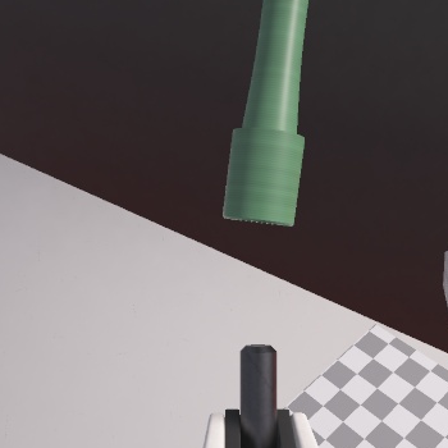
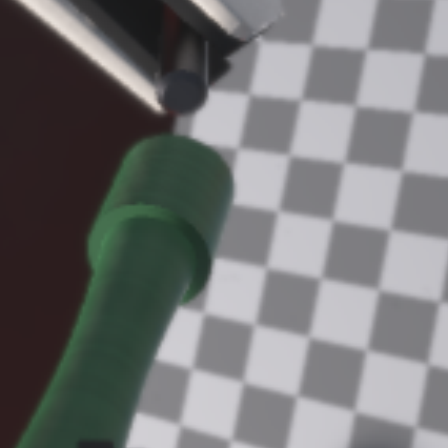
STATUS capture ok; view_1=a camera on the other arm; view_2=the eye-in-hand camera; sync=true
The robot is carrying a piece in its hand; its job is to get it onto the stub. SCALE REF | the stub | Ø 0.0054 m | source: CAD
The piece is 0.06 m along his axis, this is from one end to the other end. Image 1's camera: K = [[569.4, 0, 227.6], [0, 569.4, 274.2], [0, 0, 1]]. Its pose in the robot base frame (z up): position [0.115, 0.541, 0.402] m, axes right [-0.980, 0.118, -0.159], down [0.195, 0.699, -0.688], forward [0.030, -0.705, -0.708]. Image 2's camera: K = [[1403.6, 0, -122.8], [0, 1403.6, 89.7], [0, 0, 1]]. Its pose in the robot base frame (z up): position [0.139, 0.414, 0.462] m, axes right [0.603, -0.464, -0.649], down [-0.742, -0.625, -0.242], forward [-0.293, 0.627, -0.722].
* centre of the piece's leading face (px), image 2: [177, 182]
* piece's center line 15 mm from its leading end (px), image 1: [270, 119]

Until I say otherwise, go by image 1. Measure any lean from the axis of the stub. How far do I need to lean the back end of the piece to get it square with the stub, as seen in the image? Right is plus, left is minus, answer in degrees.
-7°
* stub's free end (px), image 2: [181, 96]
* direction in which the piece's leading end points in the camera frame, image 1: [-0.12, 0.99, 0.08]
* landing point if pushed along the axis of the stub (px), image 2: [181, 96]
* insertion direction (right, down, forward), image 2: [0.21, -0.44, 0.87]
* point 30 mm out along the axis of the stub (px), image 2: [174, 252]
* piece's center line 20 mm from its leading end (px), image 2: [129, 306]
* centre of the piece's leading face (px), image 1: [257, 222]
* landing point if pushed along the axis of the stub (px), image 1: [258, 345]
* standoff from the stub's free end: 18.1 mm
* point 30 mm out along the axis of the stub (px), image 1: [257, 142]

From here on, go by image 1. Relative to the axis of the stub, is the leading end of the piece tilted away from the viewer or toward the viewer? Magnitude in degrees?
7 degrees away

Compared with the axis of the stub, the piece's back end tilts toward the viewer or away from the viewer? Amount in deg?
7 degrees toward
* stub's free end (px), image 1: [258, 345]

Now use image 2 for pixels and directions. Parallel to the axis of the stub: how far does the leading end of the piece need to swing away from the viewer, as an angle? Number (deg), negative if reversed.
1
